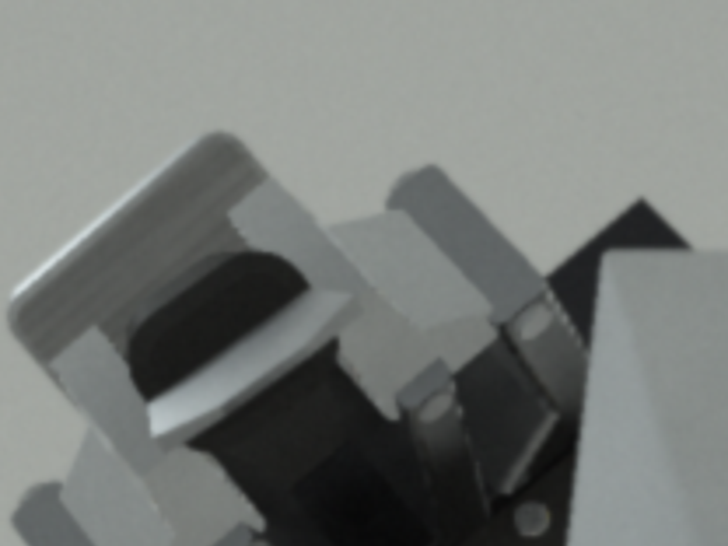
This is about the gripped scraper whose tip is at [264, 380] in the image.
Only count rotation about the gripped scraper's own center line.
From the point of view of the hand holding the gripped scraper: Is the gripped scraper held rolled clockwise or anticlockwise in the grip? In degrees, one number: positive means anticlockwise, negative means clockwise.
5
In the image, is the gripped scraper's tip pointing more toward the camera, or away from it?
toward
